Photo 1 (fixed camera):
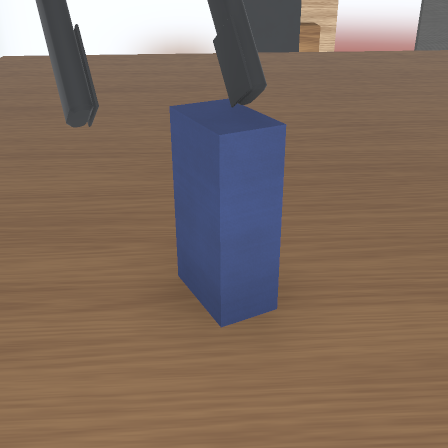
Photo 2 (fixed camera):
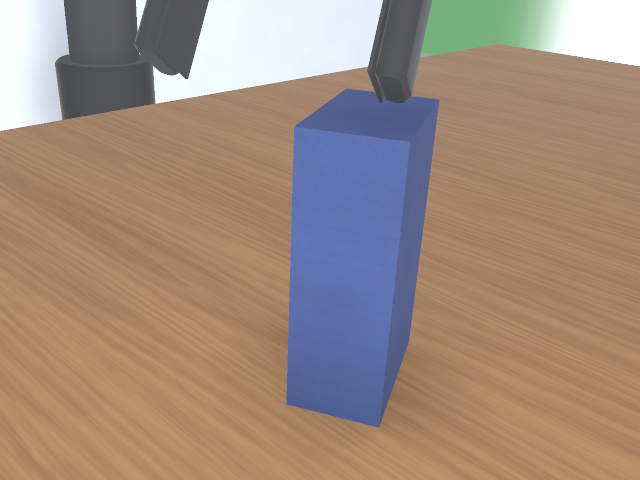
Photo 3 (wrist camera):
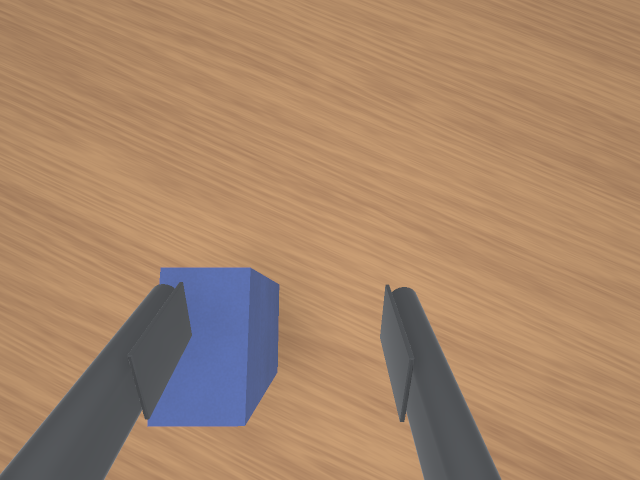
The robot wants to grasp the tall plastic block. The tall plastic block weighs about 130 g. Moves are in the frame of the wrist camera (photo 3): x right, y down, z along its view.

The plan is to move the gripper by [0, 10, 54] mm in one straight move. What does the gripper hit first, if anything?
The tall plastic block

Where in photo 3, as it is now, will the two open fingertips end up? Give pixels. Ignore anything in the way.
[230, 308] and [360, 310]

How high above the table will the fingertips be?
48 mm

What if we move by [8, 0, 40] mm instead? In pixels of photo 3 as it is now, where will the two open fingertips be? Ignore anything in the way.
[242, 290] and [385, 292]

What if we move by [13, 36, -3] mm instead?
[225, 428] and [425, 430]
